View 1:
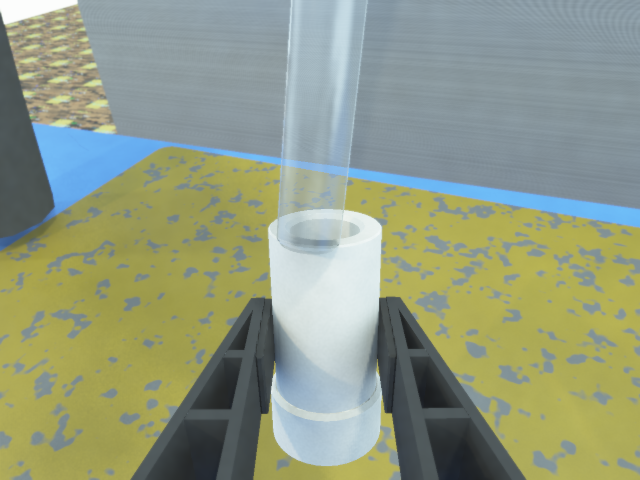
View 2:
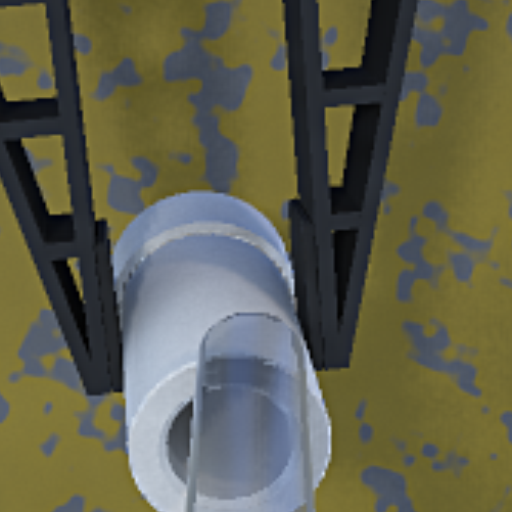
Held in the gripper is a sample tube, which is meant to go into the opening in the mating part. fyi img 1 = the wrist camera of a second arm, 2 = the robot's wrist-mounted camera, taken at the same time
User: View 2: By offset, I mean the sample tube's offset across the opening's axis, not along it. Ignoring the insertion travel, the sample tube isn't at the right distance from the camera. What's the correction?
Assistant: Move it farther from the camera.
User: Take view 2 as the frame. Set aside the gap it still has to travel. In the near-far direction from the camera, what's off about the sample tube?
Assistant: It's too near the camera.
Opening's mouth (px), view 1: (324,225)
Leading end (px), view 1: (308,243)
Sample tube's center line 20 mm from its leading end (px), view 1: (316,150)
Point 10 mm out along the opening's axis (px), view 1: (324,185)
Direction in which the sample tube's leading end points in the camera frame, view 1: [-0.09, 0.93, 0.36]
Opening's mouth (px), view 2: (230,448)
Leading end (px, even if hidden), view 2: (251,358)
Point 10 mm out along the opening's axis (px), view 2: (237,486)
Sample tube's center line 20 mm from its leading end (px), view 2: (250,432)
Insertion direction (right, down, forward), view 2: [-0.09, -0.47, 0.88]
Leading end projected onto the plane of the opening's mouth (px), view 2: (250,355)
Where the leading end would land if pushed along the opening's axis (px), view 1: (308,246)
